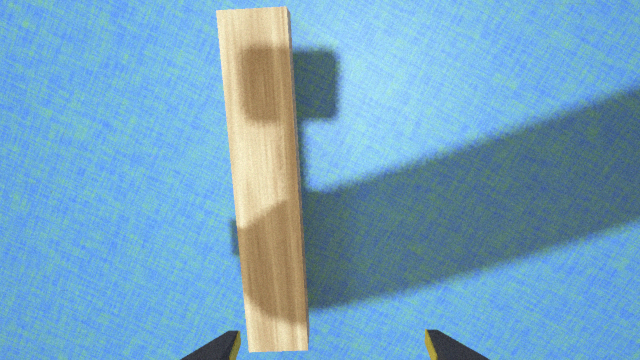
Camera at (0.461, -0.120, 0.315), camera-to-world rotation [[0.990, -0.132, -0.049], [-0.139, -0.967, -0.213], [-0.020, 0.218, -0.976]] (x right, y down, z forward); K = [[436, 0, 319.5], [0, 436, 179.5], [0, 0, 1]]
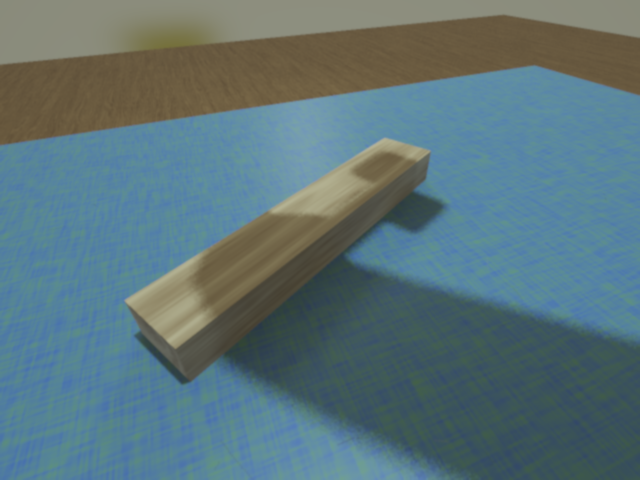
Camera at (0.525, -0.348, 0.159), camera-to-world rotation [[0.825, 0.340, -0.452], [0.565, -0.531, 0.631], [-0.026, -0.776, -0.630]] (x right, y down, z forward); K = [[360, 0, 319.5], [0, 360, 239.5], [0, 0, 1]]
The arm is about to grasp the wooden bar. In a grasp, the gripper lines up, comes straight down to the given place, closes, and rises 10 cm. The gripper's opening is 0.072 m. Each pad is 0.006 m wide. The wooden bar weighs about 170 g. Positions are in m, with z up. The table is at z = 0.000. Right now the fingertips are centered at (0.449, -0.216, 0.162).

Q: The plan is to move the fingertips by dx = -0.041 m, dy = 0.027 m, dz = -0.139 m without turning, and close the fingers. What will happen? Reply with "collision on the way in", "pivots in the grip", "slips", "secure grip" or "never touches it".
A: secure grip

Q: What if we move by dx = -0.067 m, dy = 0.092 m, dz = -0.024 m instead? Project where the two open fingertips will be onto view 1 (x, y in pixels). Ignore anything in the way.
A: (50, 121) and (225, 118)

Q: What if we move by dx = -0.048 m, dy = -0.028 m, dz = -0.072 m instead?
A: (192, 317) and (318, 316)

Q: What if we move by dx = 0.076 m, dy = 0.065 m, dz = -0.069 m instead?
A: (391, 128) and (534, 126)

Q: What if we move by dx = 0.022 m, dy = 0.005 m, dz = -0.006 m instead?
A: (296, 311) and (476, 309)

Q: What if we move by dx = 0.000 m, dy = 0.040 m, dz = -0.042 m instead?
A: (243, 210) and (397, 208)

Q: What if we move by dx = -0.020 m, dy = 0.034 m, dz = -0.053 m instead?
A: (210, 220) and (355, 218)

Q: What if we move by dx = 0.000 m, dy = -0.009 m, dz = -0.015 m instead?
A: (251, 335) and (419, 335)
